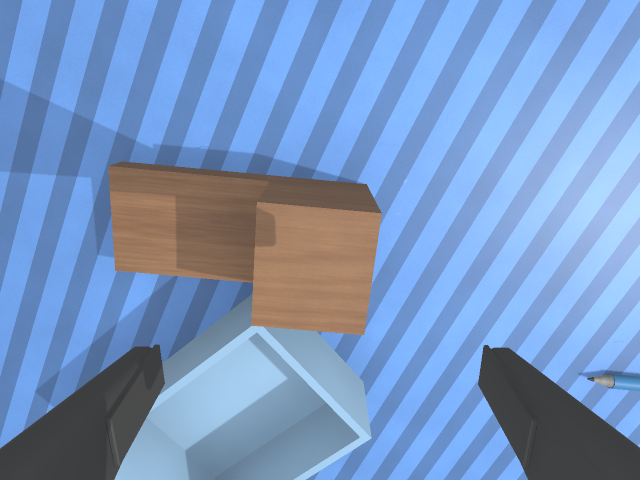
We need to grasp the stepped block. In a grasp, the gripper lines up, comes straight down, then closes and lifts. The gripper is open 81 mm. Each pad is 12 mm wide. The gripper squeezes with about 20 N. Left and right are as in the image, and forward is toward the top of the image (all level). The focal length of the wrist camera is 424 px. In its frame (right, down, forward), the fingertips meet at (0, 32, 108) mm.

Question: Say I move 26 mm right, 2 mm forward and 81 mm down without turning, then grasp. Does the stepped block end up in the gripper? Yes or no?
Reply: No

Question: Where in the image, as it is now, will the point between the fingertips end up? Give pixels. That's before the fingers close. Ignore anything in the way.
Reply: (381, 247)
